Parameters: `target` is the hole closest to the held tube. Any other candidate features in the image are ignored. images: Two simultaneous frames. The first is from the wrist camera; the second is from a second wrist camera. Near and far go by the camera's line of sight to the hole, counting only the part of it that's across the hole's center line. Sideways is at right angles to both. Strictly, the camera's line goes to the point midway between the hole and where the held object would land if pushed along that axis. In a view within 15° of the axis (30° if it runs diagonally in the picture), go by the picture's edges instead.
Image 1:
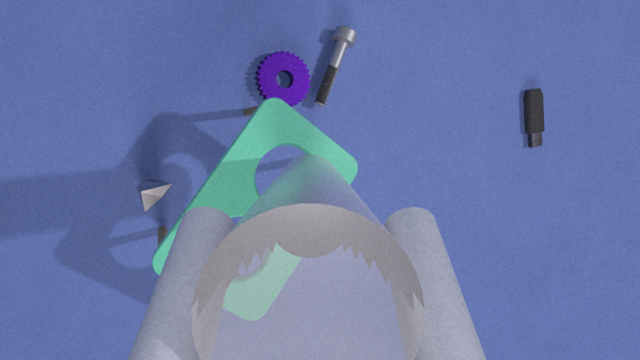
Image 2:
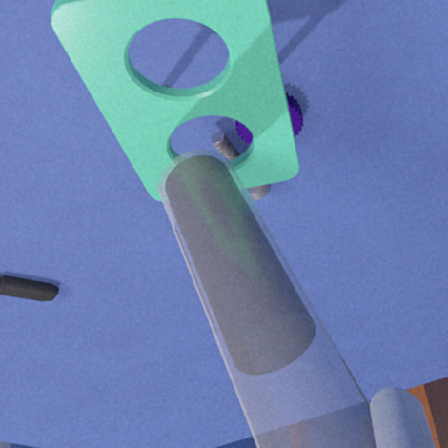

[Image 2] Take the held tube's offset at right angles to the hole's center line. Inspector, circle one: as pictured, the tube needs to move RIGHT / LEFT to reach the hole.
Right

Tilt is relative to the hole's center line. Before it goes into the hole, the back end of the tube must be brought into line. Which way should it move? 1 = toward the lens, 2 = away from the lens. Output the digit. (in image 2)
2

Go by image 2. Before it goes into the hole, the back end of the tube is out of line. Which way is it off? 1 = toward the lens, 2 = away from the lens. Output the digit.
1

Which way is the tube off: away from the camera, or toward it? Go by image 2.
away

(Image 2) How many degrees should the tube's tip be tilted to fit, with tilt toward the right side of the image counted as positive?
14°
